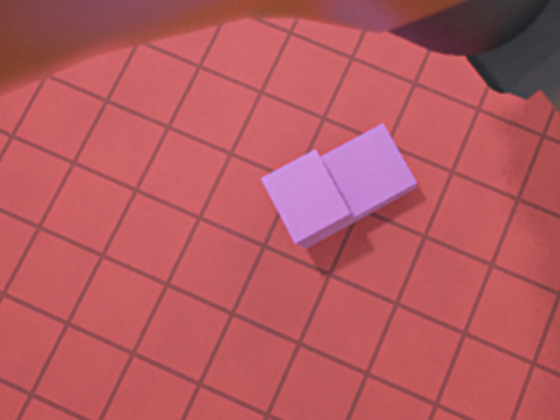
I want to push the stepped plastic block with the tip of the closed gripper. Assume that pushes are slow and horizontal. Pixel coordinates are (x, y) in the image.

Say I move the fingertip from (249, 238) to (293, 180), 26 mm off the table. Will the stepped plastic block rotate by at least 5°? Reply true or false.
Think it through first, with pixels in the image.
In the image, it goes mostly up.
The center of mass is at (333, 190). Projected to the push's height, it's at (330, 186).
The push's line passes left of the center of mass.
Pushing up, left of the center of mass, turns it clockwise.
Answer: true
